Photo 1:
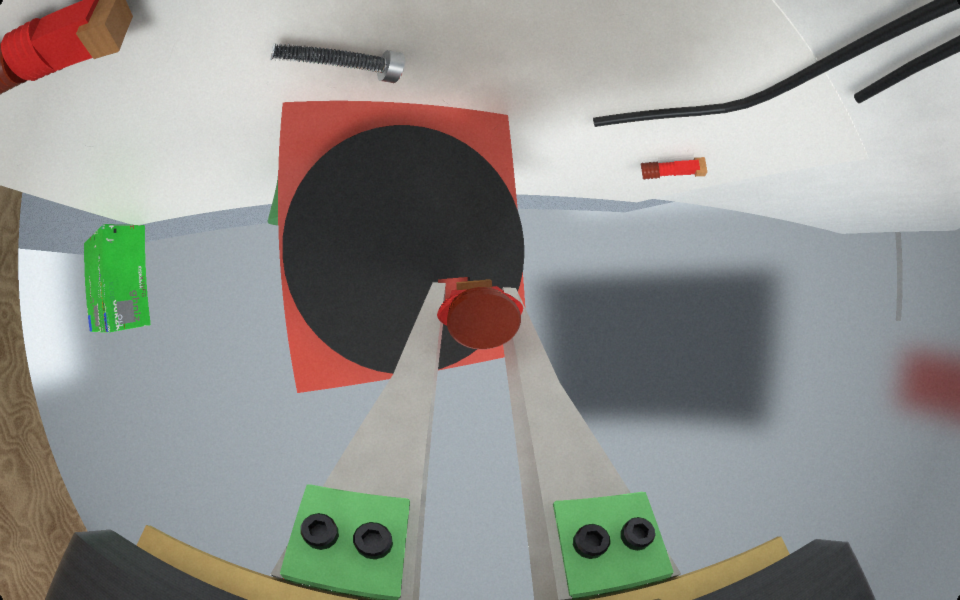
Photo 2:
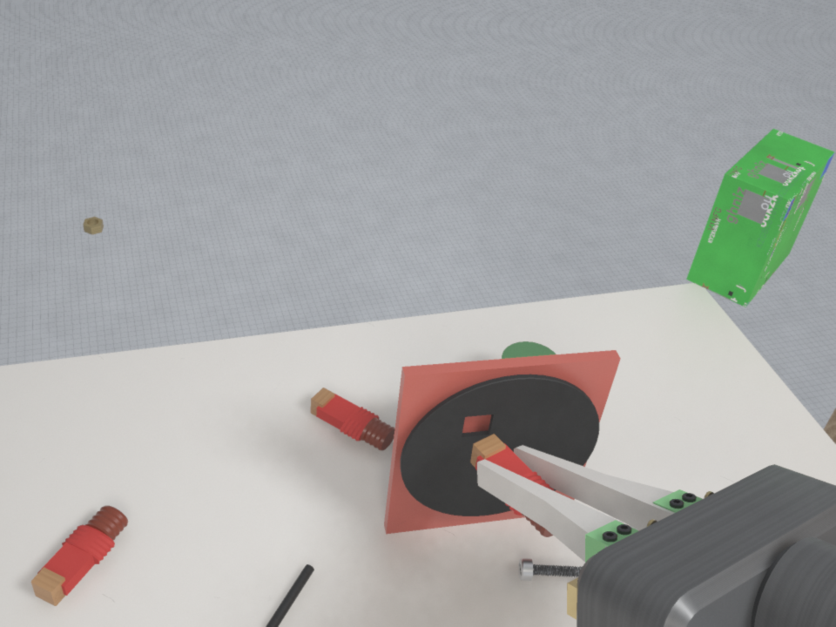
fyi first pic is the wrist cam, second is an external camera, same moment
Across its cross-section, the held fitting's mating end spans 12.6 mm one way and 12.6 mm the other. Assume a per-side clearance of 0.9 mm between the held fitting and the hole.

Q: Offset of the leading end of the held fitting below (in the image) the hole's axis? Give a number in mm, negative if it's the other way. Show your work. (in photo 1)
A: Tip at (474, 297), hole at (455, 295)
Gap along the axis ≈ 14.3 mm
Pushed straight in, it lands at (459, 296)
Its miss has a component of 0.5 px down in the image
Scale that way ≈ 2.41 px/mm
Offset = 0.5 / 2.41 = 0.2 mm
Answer: 0.2
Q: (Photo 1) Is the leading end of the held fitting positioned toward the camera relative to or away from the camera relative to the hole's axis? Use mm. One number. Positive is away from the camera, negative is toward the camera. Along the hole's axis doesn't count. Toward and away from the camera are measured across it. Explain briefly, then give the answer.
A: Photo 1: tip at (474, 297), hole at (455, 295)
Photo 2: tip at (481, 447), hole at (477, 425)
Let g be the gap along the axis, d the offset away from photo 1's camera, and s the offset downward in photo 1
s ≈ 0.2 mm
In photo 1 it looks 7.1 mm out along the axis: 0.38 g + 0.93 d = 7.1
In photo 2 it looks 10.3 mm out along the axis: 0.77 g - 0.32 d - 0.55 s = 10.3
Solving: g = 14.3 mm, d = 1.8 mm
Answer: 1.8
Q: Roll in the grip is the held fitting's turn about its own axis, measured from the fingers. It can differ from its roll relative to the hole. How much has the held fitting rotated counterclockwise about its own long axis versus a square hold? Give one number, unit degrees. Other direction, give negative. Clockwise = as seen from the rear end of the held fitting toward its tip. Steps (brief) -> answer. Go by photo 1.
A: Across its tip, its midline runs from (458, 298) to (490, 295)
Square in the fingers, that would run from (458, 296) to (490, 298)
So it's rolled about 9° counterclockwise
Answer: 9
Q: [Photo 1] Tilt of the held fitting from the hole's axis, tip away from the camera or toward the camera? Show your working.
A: Tip at (474, 297)
50 mm back along its center line: (483, 319)
If it were straight, that would be at (557, 303)
The difference has a component of 63.9 px toward the camera
At about 3.4 px/mm, that's 63.9 / 3.4 = 18.8 mm
Its rear end leans asin(18.8 / 50) = 22° that way, so its tip points away from the camera
Answer: away
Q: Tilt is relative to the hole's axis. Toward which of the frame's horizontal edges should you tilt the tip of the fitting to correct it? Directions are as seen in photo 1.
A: Toward the bottom edge
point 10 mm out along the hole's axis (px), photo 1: (465, 296)
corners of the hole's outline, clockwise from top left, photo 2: (465, 417), (493, 414), (489, 434), (461, 437)
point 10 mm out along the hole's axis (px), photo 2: (482, 441)
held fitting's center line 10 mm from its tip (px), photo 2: (495, 461)
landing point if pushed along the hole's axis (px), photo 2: (474, 425)
